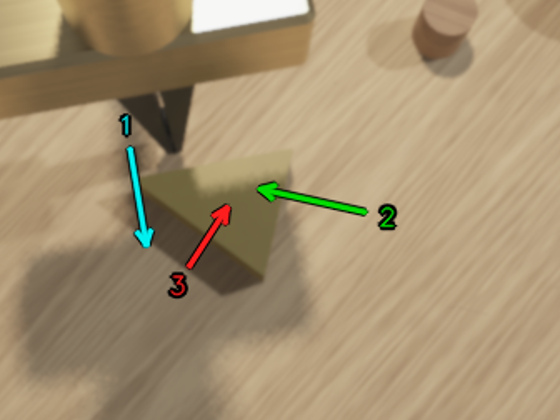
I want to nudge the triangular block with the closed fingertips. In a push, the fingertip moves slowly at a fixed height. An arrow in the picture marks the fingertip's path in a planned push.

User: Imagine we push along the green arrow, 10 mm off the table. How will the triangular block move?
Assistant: It slides, and turns counterclockwise by about 20° (seen from above).

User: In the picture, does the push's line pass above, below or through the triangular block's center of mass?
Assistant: Above it

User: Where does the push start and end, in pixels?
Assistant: From [364, 211] to [260, 189]
